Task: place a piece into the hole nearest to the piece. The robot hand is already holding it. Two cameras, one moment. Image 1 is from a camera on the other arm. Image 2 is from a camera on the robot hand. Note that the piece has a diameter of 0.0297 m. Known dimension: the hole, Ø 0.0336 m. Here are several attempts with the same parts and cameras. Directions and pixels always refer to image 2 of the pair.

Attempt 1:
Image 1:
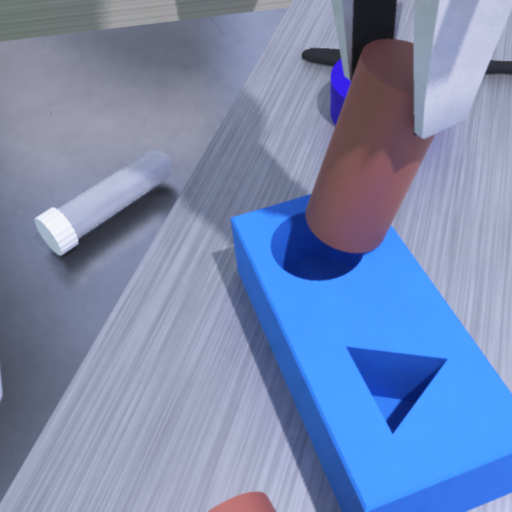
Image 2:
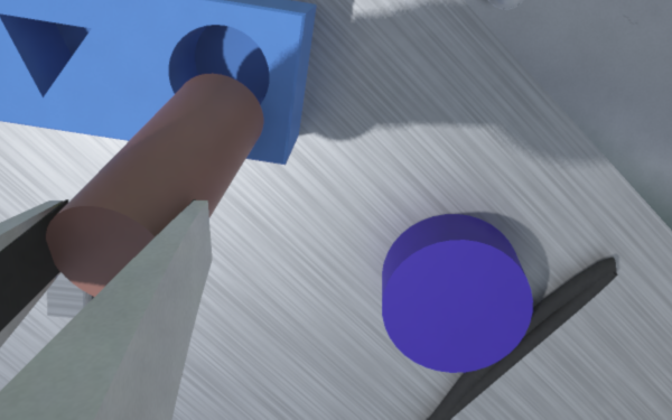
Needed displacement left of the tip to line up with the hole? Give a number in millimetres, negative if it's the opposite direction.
0.7
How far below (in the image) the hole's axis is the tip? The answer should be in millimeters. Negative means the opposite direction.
12.3
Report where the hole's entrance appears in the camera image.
x=219, y=74

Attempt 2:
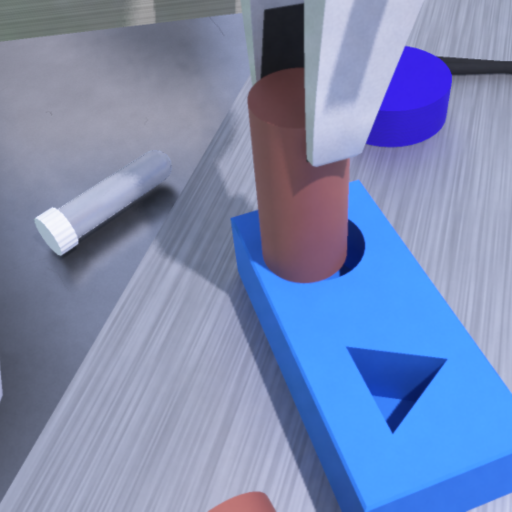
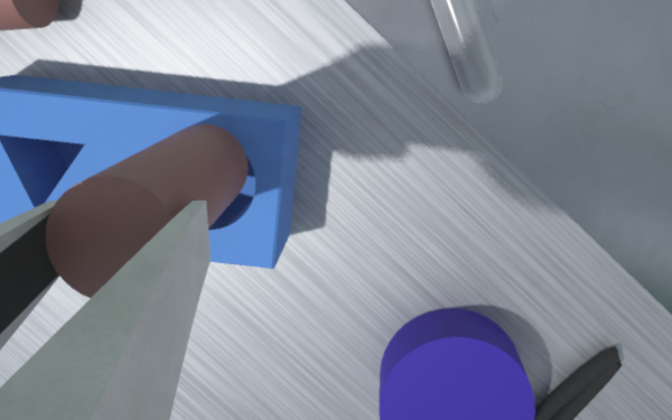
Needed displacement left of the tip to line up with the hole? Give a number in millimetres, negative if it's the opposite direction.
-0.5
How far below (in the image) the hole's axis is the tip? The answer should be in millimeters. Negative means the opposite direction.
-5.6
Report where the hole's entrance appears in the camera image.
x=206, y=182

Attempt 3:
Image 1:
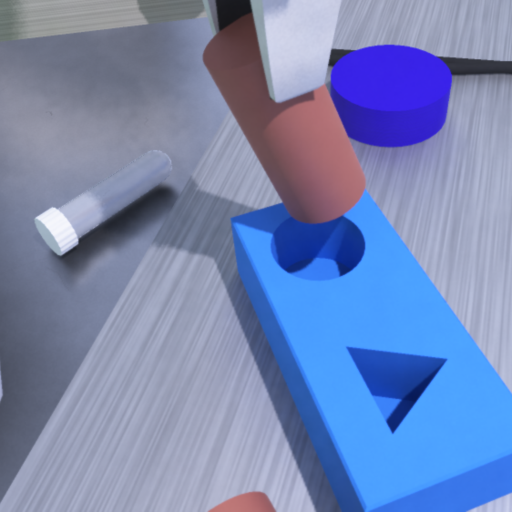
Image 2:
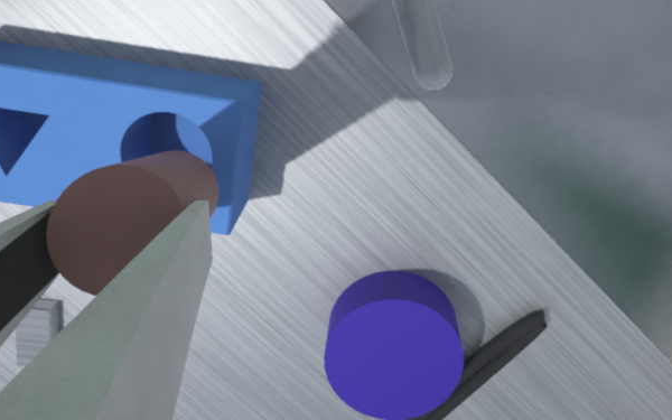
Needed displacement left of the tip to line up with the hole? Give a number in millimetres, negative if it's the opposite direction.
7.6
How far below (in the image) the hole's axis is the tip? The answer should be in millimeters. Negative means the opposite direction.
8.1
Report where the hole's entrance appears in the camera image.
x=166, y=156
